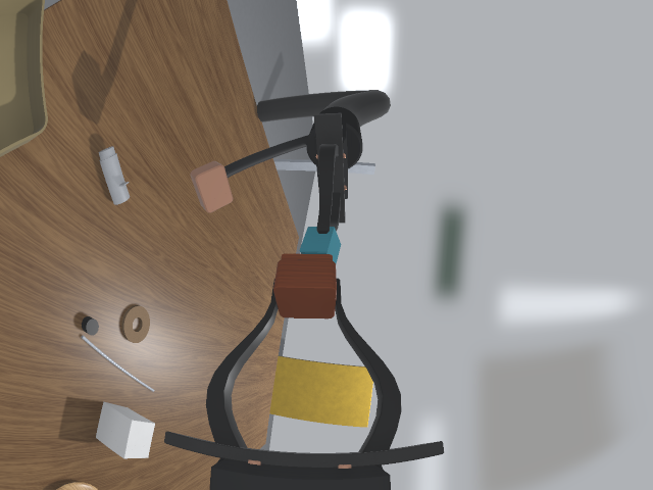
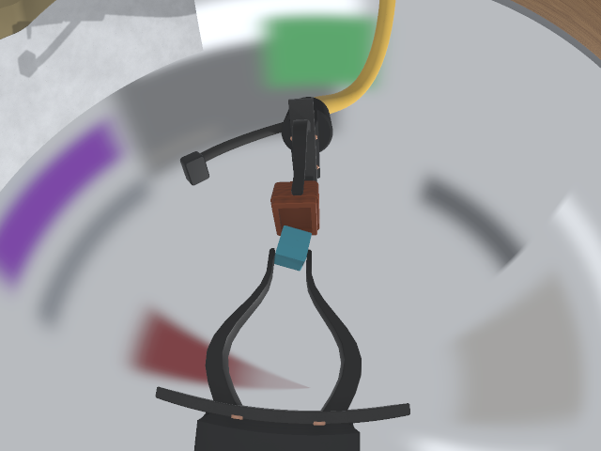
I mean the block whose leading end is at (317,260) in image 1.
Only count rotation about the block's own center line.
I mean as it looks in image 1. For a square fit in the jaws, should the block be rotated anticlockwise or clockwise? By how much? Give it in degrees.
9.8 degrees clockwise
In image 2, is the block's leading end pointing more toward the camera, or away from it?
Away
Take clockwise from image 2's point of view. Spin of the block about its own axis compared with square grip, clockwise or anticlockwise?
Clockwise
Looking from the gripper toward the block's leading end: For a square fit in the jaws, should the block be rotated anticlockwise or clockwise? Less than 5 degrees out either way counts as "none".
Anticlockwise
